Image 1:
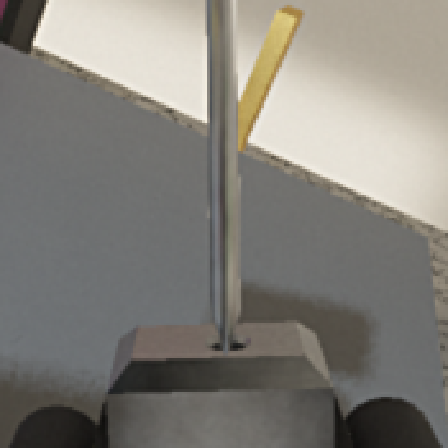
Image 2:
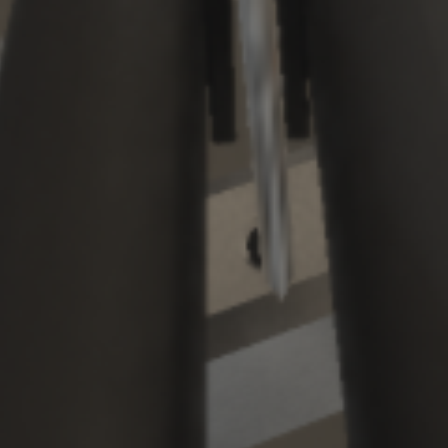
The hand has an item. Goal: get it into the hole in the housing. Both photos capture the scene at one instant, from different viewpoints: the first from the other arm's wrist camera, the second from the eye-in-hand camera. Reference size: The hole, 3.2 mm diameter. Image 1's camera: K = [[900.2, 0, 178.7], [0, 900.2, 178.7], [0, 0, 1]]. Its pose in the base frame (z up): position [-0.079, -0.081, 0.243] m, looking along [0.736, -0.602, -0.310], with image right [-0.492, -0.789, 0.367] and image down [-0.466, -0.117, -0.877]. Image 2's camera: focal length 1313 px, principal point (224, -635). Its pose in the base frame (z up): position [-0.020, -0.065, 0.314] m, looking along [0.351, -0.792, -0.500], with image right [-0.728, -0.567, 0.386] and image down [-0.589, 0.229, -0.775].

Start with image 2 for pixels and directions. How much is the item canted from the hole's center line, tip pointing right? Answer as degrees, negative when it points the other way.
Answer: 1
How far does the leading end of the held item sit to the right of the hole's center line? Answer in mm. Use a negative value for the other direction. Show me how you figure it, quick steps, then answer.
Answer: Tip at (280, 298), hole at (266, 242)
Gap along the axis ≈ 0.6 mm
Pushed straight in, it lands at (280, 301)
Its miss has a component of 12.0 px right
Scale that way ≈ 12.37 px/mm
Offset = 12.0 / 12.37 = 1.0 mm
Answer: 1.0
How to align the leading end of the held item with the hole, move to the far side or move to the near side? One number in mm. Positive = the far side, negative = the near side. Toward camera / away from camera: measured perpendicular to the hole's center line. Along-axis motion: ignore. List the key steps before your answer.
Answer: Image 2: tip at (280, 298), hole at (266, 242)
Image 1: tip at (226, 354), hole at (227, 342)
Let g be the gap along the axis, d the offset away from image 2's camera, and s the offset to the right in image 2
s ≈ 1.0 mm
In image 2 it looks -3.7 mm out along the axis: 0.39 g + 0.92 d - 0.01 s = -3.7
In image 1 it looks -1.1 mm out along the axis: 0.93 g + 0.36 d - 0.1 s = -1.1
Solving: g = 0.6 mm, d = -4.3 mm
Answer: 4.3
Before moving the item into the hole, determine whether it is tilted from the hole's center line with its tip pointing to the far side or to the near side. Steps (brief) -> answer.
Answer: If it were straight, the item would be seen about 21° from end-on
It's seen about 30° from end-on
Its rear end leans 30 - 21 = 9° to the far side, so its tip points to the near side
Answer: Near side
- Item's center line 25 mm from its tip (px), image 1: (222, 69)
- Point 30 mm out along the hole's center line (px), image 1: (216, 14)
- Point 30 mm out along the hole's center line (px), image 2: (255, 41)
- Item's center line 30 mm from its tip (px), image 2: (259, 35)
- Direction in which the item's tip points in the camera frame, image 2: [0.07, 0.91, 0.42]
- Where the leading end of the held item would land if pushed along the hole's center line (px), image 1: (226, 361)
